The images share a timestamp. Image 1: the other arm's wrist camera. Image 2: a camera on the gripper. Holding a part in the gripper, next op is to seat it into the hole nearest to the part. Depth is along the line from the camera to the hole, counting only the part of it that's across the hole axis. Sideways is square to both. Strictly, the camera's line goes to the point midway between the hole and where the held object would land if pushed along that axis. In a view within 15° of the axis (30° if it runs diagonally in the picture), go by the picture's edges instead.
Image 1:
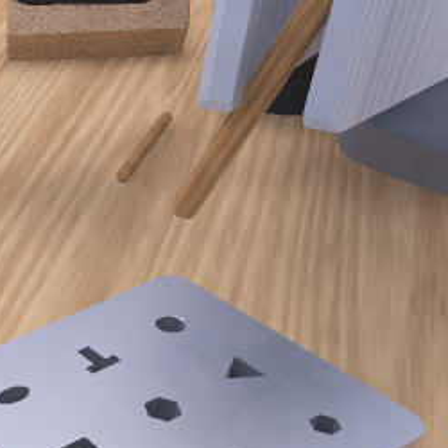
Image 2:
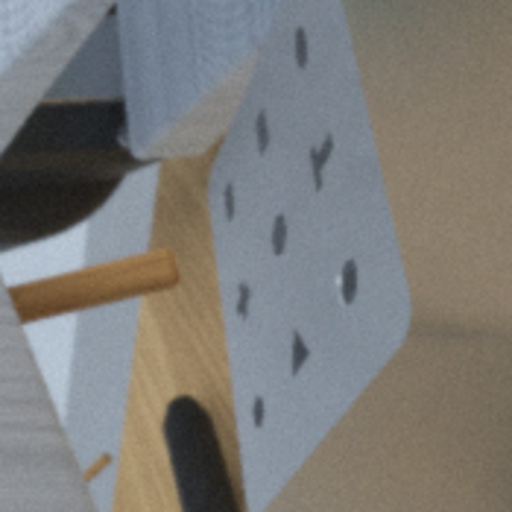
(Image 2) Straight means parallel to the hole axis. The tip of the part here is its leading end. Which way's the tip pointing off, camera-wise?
Toward the camera.

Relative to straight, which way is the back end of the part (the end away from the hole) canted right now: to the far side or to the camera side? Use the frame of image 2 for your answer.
Far side

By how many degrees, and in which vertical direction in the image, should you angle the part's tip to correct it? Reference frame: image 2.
17.1° down

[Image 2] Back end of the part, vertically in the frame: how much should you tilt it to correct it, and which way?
17.1°, up

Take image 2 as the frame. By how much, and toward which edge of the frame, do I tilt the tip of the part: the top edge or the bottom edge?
17.1° toward the bottom edge

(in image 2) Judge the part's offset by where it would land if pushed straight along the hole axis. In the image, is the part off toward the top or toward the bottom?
Top

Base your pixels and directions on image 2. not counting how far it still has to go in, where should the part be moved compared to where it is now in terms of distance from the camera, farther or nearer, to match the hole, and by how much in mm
farther, 4 mm

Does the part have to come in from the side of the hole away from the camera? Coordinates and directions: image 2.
No

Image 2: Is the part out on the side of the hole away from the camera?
No
